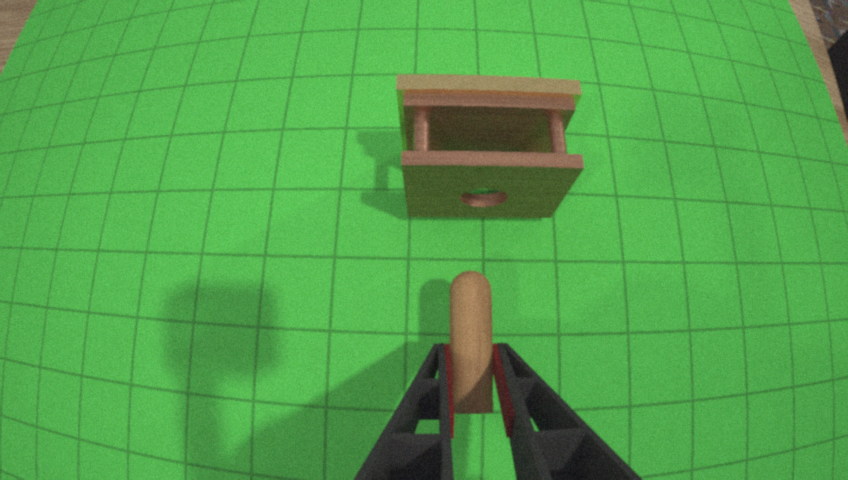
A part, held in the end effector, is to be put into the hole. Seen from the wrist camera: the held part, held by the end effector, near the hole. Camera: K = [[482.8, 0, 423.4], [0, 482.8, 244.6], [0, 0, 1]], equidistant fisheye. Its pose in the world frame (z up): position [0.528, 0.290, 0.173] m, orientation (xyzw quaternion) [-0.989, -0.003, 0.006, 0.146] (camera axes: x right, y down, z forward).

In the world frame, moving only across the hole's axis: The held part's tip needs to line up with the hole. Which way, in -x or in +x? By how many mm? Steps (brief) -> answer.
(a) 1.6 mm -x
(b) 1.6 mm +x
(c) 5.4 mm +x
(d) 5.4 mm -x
Move right ≈ 5.2 mm, along [0.99, 0.00, 0.10]
Move away from the camera ≈ 2.3 mm, along [0.10, 0.00, -0.99]
x: 5.2 × 0.99 + 2.3 × 0.1 = 5.4 mm
So: c
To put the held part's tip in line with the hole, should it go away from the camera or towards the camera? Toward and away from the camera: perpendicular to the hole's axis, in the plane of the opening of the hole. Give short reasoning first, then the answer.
Leading end at (470, 271), hole at (484, 198)
Gap along the axis ≈ 25.4 mm
Pushed straight in, it lands at (468, 195)
Its miss has a component of 2.7 px towards the camera
Scale that way ≈ 1.16 px/mm
Offset = 2.7 / 1.16 = 2.3 mm
So: away
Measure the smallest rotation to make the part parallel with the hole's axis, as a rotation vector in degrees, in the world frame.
[0, 0, 0]
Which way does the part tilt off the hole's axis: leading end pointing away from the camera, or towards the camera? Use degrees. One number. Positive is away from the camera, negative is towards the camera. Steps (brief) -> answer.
If it were straight, the part would be seen about 76° from end-on
It's seen about 76° from end-on
Its back end leans 76 - 76 = 0°
So: 0
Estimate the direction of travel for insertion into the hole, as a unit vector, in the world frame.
[0.00, 1.00, 0.00]
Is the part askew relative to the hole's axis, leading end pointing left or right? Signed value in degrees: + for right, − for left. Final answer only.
0
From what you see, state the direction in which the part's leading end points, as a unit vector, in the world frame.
[0.00, 1.00, 0.00]
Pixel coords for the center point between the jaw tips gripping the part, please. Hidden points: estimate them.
(470, 353)
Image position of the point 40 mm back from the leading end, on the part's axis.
(471, 401)
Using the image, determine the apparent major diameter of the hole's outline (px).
47 px
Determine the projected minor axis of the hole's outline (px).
18 px
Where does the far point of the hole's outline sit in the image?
(484, 206)
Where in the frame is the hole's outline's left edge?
(460, 198)
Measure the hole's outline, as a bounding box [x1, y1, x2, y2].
[460, 188, 507, 206]
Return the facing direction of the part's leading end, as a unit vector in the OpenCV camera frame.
[0.01, -0.96, 0.29]
